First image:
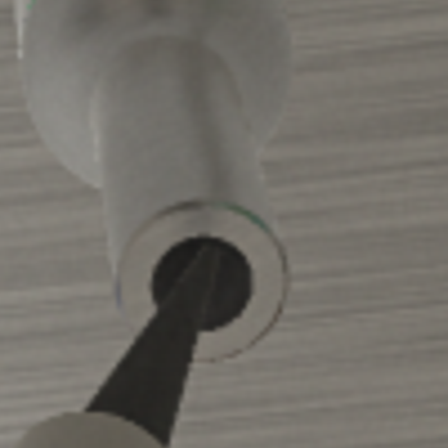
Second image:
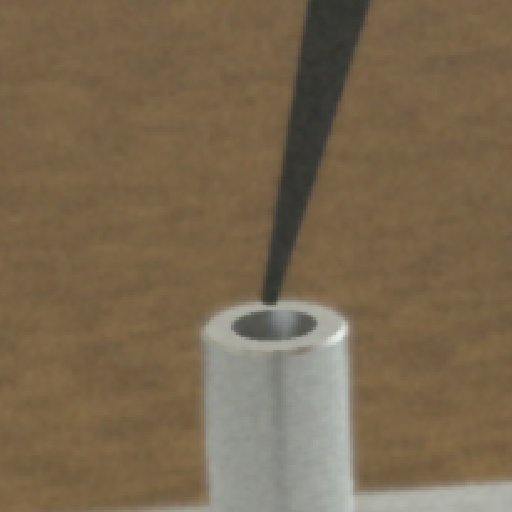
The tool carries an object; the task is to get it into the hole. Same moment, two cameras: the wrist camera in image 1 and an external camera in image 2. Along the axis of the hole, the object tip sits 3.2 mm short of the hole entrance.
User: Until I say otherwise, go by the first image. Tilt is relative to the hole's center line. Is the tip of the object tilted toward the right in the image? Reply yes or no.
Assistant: yes
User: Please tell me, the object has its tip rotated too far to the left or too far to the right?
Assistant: Too far to the right.
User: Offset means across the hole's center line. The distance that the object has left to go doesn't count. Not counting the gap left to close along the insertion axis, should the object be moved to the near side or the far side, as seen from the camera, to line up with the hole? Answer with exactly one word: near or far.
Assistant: far
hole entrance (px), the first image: (202, 284)
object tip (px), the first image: (211, 252)
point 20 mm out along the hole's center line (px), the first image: (226, 401)
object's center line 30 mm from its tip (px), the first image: (121, 438)
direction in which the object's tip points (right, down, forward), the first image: [0.24, -0.47, 0.85]
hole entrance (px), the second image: (274, 324)
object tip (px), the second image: (268, 303)
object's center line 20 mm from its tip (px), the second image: (323, 67)
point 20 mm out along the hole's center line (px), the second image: (265, 88)
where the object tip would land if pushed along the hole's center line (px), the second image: (270, 341)
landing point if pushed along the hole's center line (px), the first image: (207, 235)
